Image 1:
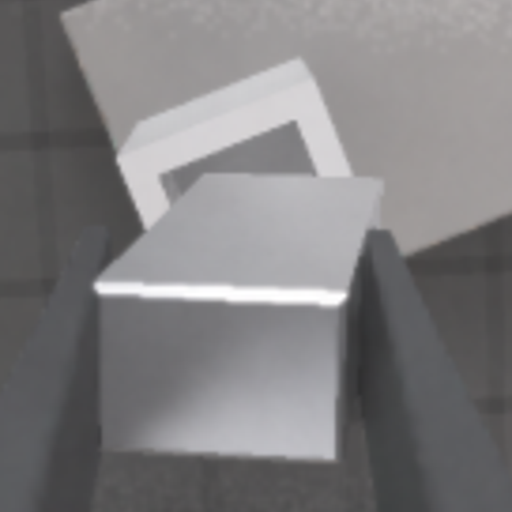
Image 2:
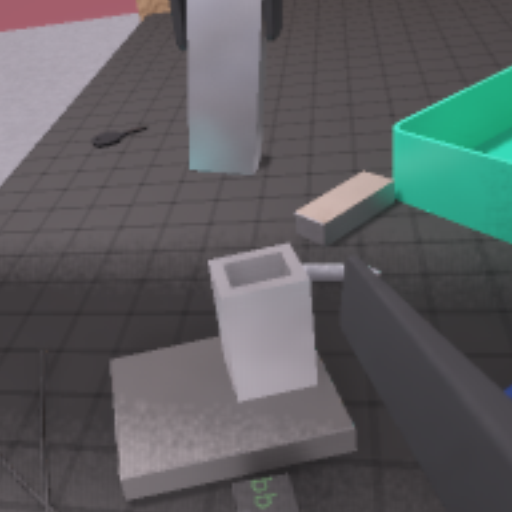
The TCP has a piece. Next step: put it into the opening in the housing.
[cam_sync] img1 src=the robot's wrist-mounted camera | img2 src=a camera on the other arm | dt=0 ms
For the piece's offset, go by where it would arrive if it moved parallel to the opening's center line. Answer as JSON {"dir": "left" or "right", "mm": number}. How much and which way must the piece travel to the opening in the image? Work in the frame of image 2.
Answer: {"dir": "right", "mm": 5.8}
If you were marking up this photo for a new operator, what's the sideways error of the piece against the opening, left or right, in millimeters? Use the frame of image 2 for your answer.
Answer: Left, 5.8 mm
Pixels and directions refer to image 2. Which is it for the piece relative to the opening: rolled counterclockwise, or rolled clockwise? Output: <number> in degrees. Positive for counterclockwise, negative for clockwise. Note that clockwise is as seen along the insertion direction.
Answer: -23
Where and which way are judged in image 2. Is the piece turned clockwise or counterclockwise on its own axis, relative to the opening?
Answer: Clockwise
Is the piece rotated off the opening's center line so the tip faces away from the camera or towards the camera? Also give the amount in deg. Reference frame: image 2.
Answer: 0 degrees
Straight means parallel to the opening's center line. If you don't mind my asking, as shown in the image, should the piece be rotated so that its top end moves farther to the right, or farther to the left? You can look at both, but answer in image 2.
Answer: Its top end should move 8° farther to the left.
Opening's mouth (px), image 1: (246, 195)
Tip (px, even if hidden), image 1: (292, 234)
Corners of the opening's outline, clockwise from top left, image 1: (157, 175), (295, 119), (335, 216), (197, 271)
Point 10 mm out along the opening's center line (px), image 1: (246, 206)
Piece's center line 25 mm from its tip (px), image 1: (268, 280)
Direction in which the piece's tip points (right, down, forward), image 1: [0.16, -0.16, 0.97]
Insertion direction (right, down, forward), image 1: [0.02, -0.14, 0.99]
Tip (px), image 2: (225, 164)
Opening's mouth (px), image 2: (256, 269)
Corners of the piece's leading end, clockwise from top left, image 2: (200, 153), (259, 158), (252, 176), (191, 170)
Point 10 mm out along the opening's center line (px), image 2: (253, 247)
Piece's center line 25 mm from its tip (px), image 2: (227, 94)
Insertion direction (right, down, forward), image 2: [0.18, 0.84, 0.51]
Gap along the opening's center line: 45.1 mm
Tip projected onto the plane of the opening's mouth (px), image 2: (241, 272)
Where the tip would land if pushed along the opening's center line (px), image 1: (282, 183)
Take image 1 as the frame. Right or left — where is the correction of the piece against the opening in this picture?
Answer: Left
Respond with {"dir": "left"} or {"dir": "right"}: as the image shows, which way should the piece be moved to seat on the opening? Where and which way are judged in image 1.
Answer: {"dir": "left"}
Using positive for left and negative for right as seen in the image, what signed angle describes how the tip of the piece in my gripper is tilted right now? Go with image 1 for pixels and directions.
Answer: -8°
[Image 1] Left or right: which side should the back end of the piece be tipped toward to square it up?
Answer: Right
